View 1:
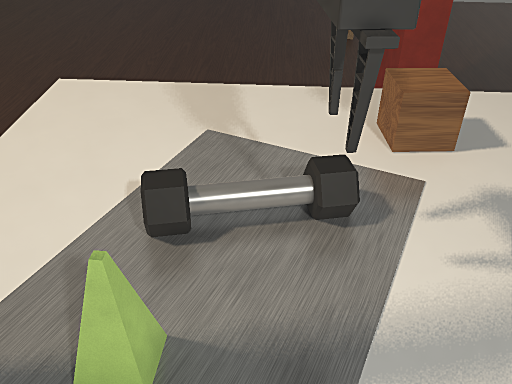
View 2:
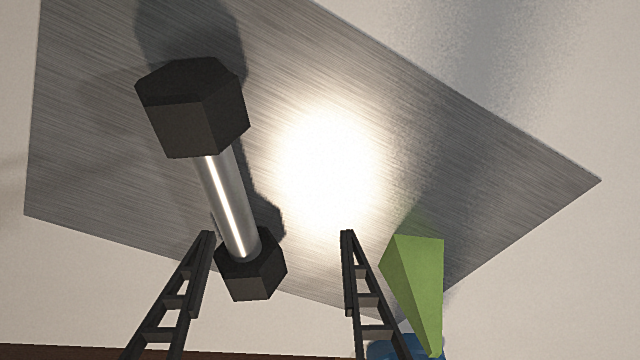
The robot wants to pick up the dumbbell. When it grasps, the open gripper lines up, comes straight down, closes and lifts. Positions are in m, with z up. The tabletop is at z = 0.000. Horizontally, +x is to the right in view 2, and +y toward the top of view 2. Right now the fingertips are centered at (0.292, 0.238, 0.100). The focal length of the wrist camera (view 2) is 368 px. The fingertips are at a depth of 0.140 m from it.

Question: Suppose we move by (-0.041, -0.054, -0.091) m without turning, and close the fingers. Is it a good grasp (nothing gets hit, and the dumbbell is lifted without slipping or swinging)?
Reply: Yes

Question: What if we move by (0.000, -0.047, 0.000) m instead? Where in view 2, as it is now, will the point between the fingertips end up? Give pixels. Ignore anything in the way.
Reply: (285, 301)

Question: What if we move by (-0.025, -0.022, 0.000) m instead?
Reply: (223, 270)

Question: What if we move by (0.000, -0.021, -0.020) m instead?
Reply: (284, 230)

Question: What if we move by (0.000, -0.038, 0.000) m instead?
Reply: (284, 290)

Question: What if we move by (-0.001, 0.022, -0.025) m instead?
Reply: (276, 148)

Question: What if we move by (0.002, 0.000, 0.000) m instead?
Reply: (283, 234)

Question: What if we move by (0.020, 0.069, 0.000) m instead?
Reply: (334, 59)
